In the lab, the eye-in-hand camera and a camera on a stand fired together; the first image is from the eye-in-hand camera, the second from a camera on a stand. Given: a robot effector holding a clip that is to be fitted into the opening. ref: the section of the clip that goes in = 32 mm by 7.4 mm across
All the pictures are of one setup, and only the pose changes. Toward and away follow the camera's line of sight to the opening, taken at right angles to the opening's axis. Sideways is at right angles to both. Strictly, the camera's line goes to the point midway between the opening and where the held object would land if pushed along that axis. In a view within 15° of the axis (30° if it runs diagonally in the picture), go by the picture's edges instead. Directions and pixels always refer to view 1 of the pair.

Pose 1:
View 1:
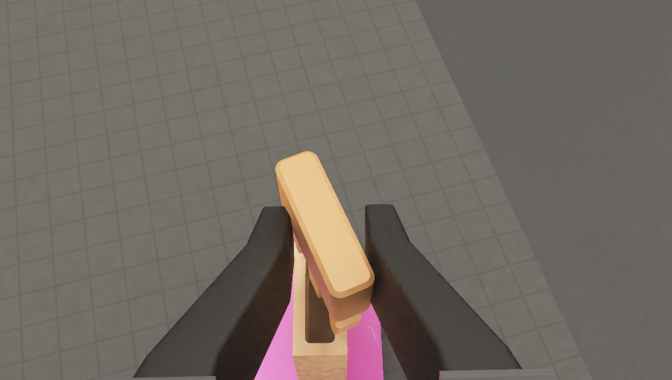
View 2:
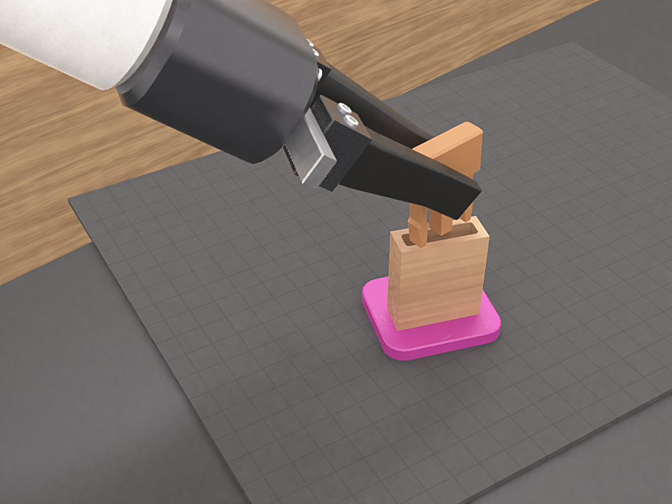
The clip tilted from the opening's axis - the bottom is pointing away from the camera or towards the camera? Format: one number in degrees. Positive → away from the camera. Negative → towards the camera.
3

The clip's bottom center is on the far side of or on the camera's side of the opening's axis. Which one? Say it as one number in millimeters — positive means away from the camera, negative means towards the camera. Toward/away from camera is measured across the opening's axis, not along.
-1

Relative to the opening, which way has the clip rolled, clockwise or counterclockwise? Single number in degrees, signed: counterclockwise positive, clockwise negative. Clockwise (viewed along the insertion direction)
22

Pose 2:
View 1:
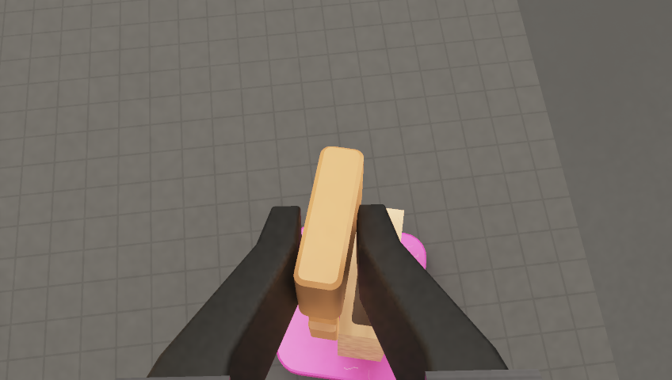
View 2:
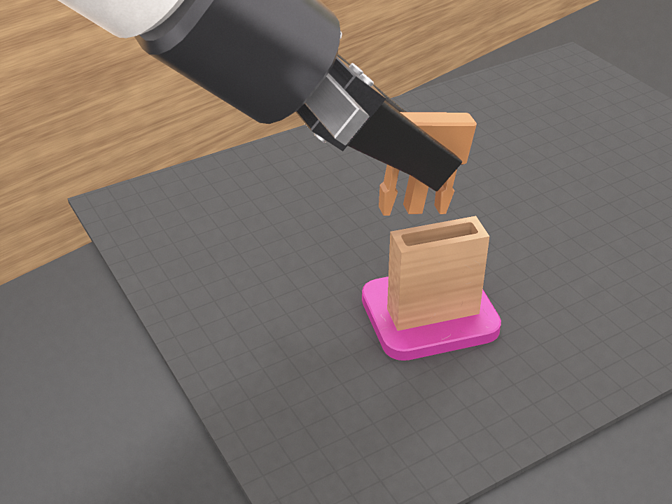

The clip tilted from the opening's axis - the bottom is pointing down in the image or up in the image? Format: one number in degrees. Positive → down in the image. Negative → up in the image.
9

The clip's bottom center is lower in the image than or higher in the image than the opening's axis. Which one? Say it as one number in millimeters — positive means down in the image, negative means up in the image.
8

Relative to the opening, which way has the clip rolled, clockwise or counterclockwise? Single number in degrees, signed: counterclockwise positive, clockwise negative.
-2

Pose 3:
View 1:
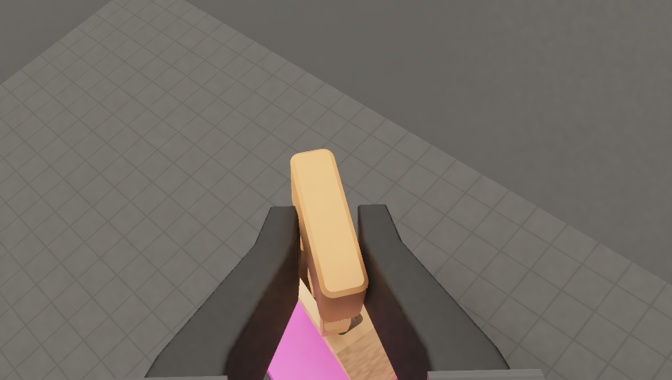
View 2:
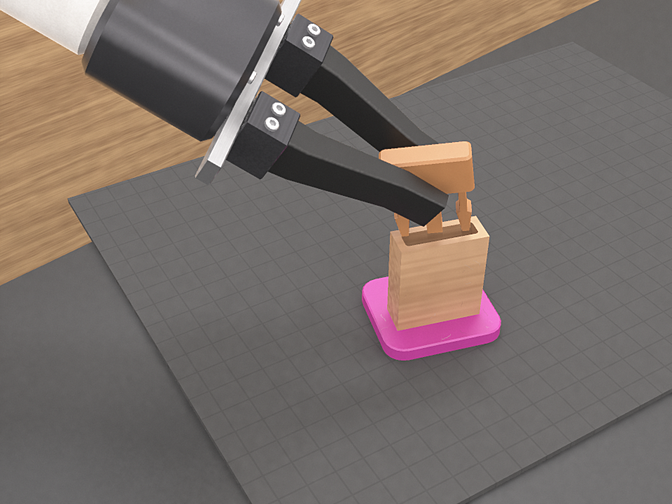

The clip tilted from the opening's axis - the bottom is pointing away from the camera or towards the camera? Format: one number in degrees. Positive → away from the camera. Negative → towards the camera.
12

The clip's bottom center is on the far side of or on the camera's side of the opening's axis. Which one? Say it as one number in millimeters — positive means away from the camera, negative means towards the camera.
-2

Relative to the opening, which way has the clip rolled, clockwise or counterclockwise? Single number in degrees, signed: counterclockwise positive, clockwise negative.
-19
